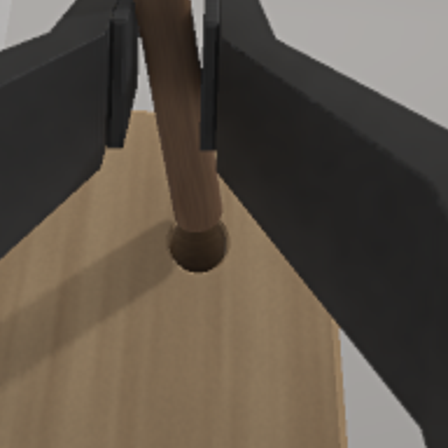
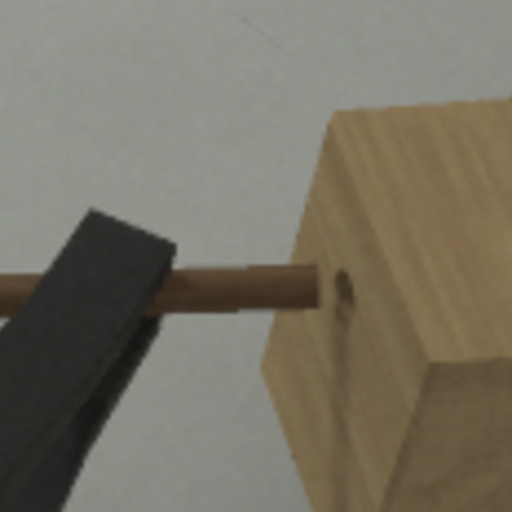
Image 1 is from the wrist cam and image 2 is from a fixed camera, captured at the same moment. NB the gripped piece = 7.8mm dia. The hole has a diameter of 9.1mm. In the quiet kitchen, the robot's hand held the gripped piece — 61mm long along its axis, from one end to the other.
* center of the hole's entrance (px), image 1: (198, 241)
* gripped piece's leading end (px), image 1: (198, 210)
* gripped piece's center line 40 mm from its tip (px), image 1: (164, 16)
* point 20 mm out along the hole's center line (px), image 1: (202, 175)
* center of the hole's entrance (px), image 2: (343, 298)
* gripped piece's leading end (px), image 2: (318, 286)
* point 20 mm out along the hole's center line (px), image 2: (228, 308)
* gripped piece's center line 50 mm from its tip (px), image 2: (20, 296)
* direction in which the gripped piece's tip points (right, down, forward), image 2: [0.99, -0.05, -0.15]
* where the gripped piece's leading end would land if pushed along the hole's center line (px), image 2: (337, 284)
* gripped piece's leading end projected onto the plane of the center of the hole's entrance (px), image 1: (197, 221)
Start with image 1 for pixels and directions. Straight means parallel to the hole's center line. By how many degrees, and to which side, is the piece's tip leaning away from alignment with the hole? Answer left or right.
9.3 degrees, right
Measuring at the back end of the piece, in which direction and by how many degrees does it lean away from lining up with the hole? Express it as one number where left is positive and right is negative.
+9.3°
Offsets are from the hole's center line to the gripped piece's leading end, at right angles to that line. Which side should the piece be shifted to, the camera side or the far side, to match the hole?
The camera side, 3 mm.
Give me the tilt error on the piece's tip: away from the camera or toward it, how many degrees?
Toward the camera, 10.7°
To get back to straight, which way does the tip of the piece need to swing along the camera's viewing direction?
Away from the camera
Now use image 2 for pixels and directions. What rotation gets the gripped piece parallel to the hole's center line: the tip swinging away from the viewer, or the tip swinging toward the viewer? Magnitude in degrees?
away, 14.0°
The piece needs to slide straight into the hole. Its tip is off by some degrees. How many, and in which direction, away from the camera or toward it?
14.0 degrees, toward the camera.
